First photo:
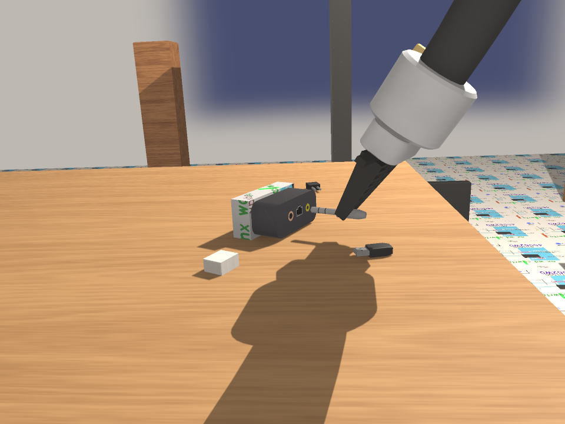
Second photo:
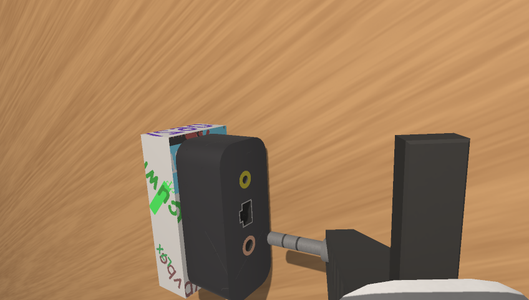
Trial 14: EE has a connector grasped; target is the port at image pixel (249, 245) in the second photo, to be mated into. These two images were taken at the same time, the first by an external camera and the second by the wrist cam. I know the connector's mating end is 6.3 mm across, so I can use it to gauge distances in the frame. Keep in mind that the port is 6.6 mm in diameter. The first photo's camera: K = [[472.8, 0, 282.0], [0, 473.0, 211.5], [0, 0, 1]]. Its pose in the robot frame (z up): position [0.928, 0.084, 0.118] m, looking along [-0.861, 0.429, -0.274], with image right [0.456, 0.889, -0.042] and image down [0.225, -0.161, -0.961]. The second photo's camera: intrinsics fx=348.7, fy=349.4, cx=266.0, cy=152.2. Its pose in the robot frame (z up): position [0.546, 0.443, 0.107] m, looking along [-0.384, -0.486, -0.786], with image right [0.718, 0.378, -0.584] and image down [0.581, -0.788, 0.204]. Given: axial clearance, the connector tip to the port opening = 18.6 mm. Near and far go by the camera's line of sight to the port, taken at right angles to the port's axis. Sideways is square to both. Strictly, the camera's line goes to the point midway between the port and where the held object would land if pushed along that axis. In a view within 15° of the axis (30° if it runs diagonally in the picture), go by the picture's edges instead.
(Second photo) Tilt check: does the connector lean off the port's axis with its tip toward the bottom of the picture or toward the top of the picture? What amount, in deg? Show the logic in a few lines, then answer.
Tip at x=269, y=237
30 mm back along its center line: x=325, y=249
If it were straight, that would be at x=325, y=253
The difference has a component of 4.3 px toward the top of the picture
At about 2.35 px/mm, that's 4.3 / 2.35 = 1.8 mm
Its rear end leans asin(1.8 / 30) = 3° that way, so its tip points toward the bottom of the picture
=> 3° down
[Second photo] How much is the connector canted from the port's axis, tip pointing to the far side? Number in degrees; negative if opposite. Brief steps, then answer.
If it were straight, the connector would be seen about 58° from end-on
It's seen about 56° from end-on
Its rear end leans 58 - 56 = 2° to the near side, so its tip points to the far side
=> 2
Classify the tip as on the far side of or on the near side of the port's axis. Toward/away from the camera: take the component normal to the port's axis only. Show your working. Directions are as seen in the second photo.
The second photo: tip at x=269, y=237, port at x=249, y=245
The first photo: tip at x=311, y=209, port at x=290, y=216
Let g be the gap along the axis, d the offset away from the second photo's camera, and s the offset downward in the second photo
s ≈ -6.7 mm
In the second photo it looks 8.4 mm out along the axis: 0.82 g + 0.57 d + 0.01 s = 8.4
In the first photo it looks -9.9 mm across the axis (down is positive): 0.97 d - 0.24 s = -9.9
Solving: g = 18.6 mm, d = -11.9 mm
=> Near side
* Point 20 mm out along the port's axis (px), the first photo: x=307, y=218
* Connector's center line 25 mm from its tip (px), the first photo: x=333, y=211
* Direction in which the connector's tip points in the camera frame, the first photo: [-0.88, -0.10, 0.46]
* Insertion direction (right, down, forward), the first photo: [-0.85, -0.11, 0.52]
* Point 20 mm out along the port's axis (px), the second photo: x=280, y=255
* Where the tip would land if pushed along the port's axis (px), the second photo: x=240, y=229
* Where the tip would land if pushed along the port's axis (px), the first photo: x=296, y=207
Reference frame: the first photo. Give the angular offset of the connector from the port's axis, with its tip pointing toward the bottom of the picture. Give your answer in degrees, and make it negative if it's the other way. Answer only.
1
